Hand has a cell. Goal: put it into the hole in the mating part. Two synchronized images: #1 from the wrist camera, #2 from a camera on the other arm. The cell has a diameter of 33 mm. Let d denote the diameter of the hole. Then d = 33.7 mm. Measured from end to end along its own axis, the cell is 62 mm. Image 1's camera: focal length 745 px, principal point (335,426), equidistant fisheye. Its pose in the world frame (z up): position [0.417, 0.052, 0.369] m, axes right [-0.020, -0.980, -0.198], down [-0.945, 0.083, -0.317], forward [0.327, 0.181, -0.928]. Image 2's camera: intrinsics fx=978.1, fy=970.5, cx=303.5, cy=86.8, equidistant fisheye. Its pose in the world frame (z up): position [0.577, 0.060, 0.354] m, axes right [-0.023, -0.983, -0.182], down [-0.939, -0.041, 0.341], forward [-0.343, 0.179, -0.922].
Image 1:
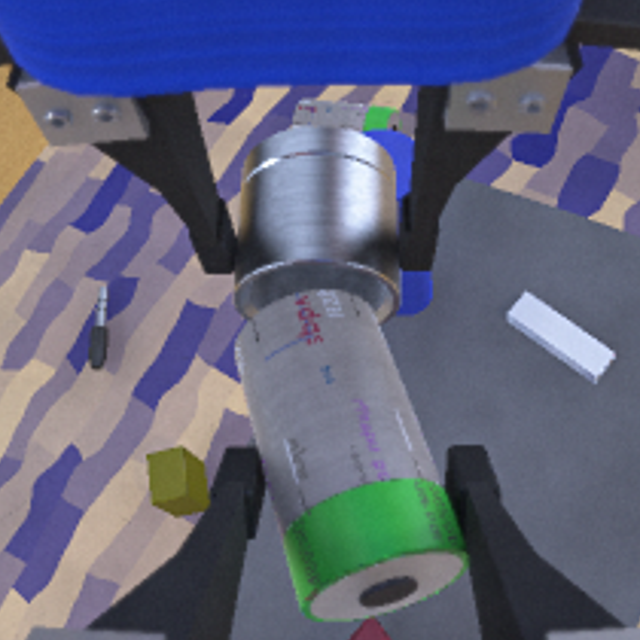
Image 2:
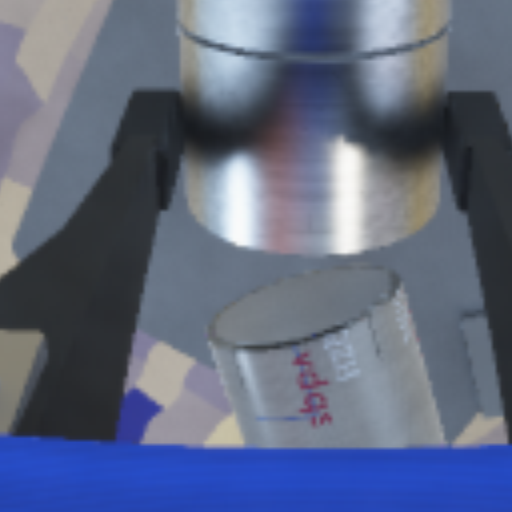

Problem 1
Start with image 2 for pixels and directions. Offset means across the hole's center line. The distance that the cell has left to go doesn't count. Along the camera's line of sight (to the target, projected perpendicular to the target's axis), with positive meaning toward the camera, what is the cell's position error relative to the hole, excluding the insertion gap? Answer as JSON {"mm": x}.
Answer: {"mm": 11}
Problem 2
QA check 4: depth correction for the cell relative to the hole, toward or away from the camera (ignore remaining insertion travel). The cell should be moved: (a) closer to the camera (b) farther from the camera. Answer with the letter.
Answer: b
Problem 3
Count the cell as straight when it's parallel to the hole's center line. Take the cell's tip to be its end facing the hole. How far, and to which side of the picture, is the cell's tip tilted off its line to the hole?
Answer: 16° to the left
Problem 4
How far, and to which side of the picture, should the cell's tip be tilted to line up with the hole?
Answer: 16° to the right
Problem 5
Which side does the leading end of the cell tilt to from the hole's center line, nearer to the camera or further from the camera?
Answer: Further
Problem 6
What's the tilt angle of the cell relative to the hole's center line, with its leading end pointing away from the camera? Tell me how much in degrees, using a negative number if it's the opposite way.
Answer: 13
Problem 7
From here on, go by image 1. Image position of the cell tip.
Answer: (305,339)
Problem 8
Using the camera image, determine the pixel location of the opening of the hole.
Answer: (316,304)
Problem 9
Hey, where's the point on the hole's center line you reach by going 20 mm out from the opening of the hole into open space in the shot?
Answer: (315,379)
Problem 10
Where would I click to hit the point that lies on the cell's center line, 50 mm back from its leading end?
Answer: (370,537)
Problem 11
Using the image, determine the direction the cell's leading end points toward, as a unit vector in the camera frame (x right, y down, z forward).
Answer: [-0.27, -0.82, 0.51]
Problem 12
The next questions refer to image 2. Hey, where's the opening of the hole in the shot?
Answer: (313,194)
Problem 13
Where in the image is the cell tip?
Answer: (302,303)
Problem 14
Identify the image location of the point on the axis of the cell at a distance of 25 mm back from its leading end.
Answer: (342,432)
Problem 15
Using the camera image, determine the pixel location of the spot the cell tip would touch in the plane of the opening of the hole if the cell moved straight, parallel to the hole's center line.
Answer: (302,225)
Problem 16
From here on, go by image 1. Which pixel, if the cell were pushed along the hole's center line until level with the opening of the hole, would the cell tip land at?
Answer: (307,282)
